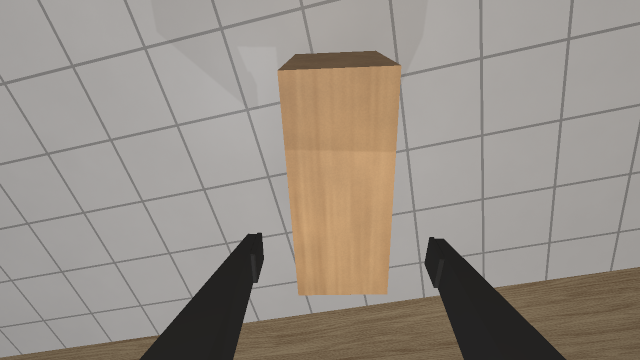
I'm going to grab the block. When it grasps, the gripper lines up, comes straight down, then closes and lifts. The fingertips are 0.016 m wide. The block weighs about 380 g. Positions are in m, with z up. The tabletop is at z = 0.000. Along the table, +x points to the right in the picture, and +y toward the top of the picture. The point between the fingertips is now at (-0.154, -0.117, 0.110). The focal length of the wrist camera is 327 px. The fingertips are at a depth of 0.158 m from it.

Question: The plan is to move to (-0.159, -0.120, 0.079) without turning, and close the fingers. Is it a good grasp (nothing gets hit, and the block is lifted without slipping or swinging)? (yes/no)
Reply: yes

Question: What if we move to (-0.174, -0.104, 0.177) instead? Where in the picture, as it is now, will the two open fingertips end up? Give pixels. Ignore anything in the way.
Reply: (147, 351) and (424, 359)

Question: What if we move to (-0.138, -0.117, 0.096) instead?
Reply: (298, 230) and (449, 233)

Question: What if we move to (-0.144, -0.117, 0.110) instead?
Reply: (283, 246) and (446, 250)

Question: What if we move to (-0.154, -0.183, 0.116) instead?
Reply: (270, 349) and (412, 353)

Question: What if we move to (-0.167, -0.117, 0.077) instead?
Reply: (251, 210) and (387, 213)

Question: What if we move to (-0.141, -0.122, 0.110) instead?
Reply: (290, 255) and (451, 259)

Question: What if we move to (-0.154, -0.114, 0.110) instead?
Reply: (262, 240) and (427, 244)

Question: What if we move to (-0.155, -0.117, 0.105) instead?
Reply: (262, 239) and (421, 244)
